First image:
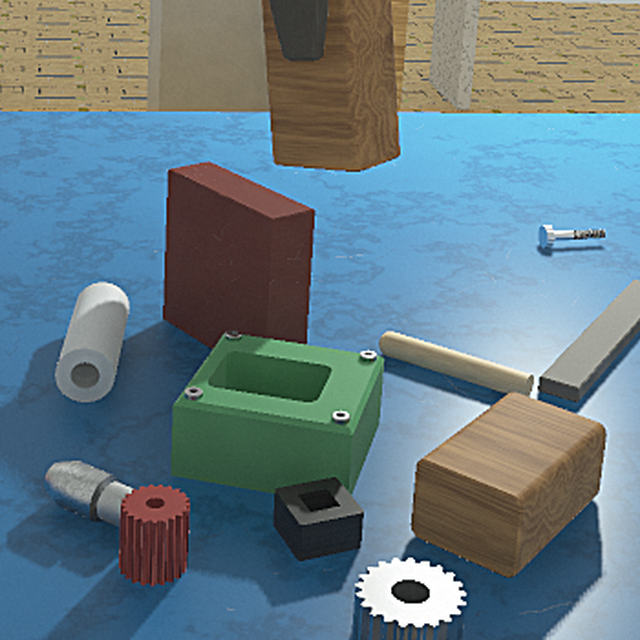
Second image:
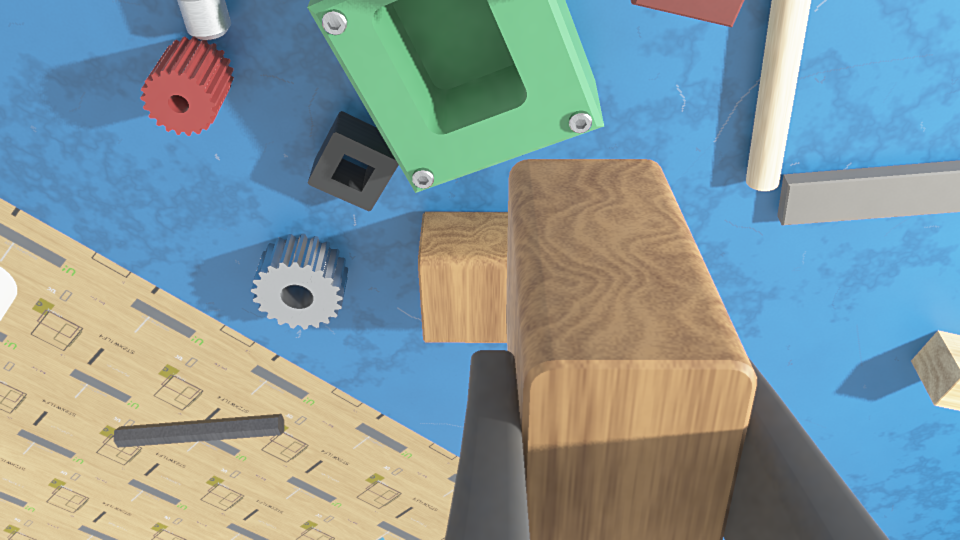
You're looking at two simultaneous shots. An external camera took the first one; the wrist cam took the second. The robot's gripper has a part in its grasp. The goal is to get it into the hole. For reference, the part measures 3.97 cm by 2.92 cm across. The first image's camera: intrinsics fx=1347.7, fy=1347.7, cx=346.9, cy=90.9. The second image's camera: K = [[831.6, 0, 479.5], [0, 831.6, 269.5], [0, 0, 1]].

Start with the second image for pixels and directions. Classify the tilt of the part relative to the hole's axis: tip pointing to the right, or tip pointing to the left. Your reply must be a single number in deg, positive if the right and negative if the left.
-1.1
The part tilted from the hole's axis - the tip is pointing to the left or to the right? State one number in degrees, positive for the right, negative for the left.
-1.1
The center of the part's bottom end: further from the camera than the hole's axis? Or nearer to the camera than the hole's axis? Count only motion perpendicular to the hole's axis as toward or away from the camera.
further
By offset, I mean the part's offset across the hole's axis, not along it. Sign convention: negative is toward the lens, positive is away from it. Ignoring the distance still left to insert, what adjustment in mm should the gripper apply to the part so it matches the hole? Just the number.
-4
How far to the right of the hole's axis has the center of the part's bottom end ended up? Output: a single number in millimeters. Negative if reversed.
28
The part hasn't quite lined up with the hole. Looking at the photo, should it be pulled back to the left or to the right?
It should be pulled back to the left.
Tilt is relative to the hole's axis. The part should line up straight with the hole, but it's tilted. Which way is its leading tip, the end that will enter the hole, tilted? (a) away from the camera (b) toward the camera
a
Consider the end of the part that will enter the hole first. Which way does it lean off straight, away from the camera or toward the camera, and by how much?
Away from the camera, 9.6°
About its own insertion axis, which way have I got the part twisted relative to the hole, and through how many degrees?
Clockwise, through 23.2 degrees.
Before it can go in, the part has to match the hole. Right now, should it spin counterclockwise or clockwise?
counterclockwise
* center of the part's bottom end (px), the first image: [337, 160]
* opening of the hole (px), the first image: [270, 375]
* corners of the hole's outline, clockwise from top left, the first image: [229, 349], [334, 366], [315, 403], [204, 385]
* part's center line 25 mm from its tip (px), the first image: [332, 92]
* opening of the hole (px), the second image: [451, 59]
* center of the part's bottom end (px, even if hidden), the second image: [580, 249]
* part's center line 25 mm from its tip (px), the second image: [595, 319]
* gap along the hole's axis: 76 mm
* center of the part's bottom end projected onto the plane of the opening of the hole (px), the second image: [557, 70]
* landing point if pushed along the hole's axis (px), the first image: [323, 352]
